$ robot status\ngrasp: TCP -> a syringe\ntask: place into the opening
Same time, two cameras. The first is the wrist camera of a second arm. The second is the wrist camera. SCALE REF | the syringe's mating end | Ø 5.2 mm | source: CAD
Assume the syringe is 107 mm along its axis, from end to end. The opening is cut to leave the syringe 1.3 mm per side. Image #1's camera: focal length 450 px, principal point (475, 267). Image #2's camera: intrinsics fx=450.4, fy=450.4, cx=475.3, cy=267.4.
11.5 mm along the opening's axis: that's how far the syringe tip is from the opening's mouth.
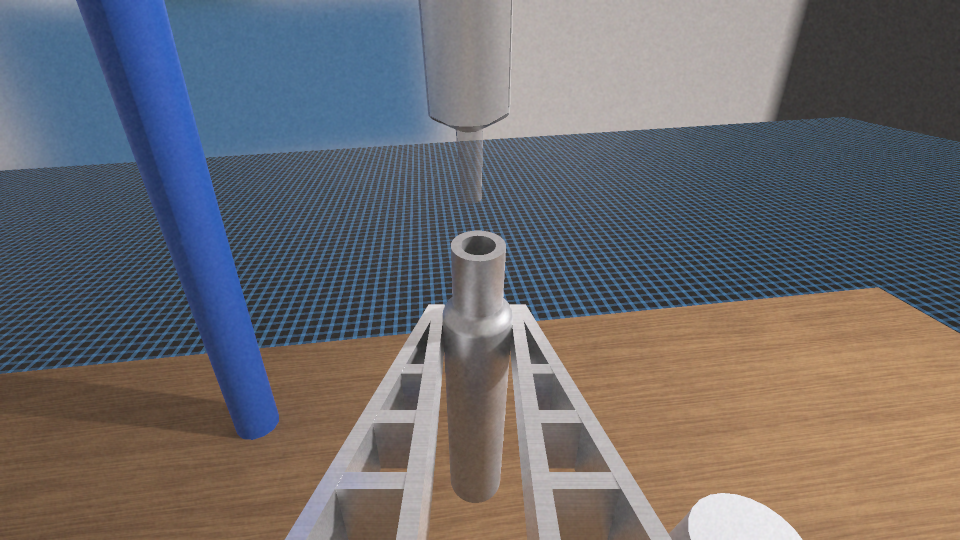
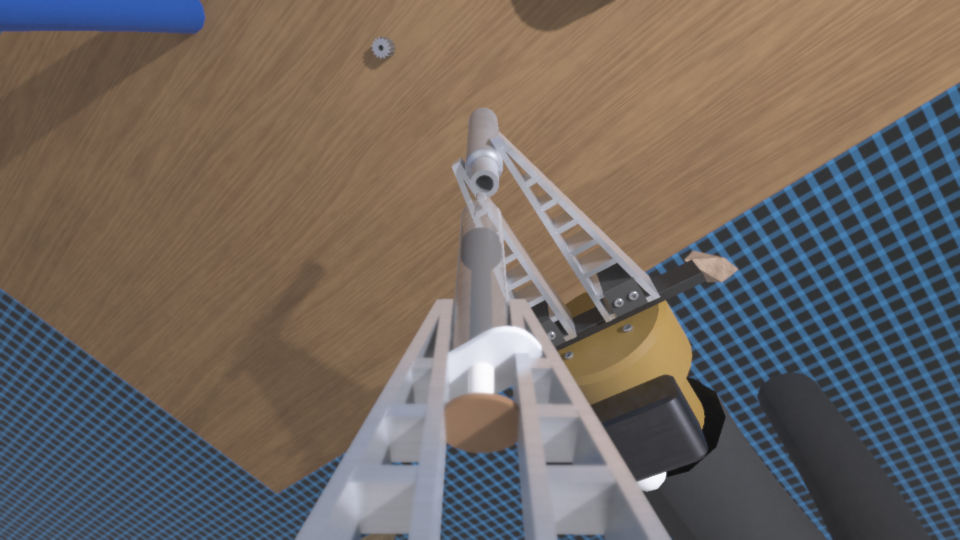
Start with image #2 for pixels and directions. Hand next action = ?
Tilt the syringe's back end 3° towards the camera, pivoting on its tip. Move the syringe 1.5 mm right. Then slide it straight in.
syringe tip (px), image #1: (471, 198)
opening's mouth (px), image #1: (478, 245)
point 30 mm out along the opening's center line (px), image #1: (480, 109)
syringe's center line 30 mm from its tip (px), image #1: (466, 40)
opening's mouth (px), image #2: (484, 184)
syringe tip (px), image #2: (481, 196)
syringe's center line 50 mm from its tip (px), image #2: (481, 267)
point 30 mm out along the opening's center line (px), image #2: (485, 214)
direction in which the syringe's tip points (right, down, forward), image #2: [0.01, -0.57, 0.82]
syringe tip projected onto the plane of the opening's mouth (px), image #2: (481, 185)
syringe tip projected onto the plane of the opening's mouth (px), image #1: (471, 244)
